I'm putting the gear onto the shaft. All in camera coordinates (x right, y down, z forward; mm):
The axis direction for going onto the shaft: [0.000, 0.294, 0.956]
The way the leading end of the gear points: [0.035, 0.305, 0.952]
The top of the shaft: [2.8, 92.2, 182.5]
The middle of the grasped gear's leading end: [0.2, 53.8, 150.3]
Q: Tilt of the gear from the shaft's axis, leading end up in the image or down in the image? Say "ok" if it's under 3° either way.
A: ok
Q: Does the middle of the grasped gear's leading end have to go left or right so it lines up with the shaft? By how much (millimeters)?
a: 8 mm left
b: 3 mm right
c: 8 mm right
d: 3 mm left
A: b
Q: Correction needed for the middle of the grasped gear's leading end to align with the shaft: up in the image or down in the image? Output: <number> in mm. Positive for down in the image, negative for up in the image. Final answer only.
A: 27
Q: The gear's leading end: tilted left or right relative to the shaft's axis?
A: right
